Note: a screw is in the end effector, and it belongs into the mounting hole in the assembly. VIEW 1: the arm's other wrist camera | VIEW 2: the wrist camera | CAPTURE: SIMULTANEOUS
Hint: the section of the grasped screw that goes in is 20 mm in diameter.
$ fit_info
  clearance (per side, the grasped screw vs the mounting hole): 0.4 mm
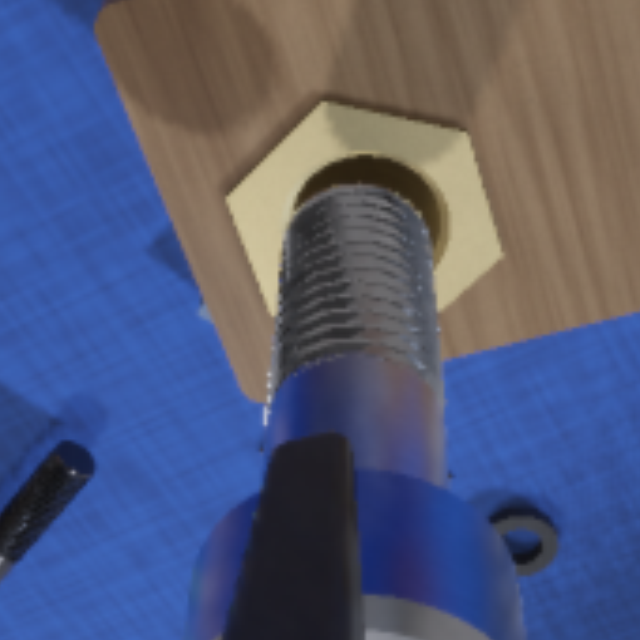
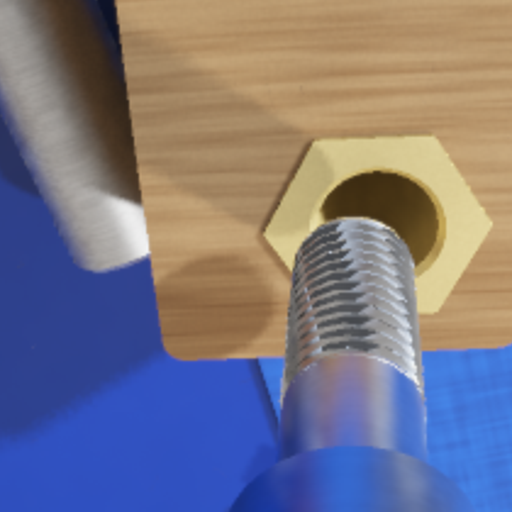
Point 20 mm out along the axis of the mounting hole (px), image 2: (380, 288)
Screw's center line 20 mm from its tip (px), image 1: (356, 329)
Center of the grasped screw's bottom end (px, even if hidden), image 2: (352, 268)
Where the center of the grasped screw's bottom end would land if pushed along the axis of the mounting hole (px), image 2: (352, 230)
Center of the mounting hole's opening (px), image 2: (377, 229)
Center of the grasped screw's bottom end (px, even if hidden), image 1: (356, 248)
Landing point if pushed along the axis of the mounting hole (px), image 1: (357, 201)
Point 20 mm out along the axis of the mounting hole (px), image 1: (366, 302)
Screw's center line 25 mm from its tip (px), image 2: (352, 351)
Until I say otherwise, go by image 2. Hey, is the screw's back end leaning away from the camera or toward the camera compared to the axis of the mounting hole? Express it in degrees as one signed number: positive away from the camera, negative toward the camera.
0.0
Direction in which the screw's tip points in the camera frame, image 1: [0.01, -0.55, 0.84]
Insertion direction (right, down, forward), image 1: [0.01, -0.55, 0.84]
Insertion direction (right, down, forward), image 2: [0.01, -0.55, 0.84]
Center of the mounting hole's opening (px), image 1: (365, 227)
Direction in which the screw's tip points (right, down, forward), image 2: [0.01, -0.55, 0.84]
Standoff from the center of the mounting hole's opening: 13 mm
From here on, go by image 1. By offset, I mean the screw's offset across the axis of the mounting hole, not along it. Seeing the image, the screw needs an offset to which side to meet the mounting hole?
The right
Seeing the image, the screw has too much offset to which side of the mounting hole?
The left
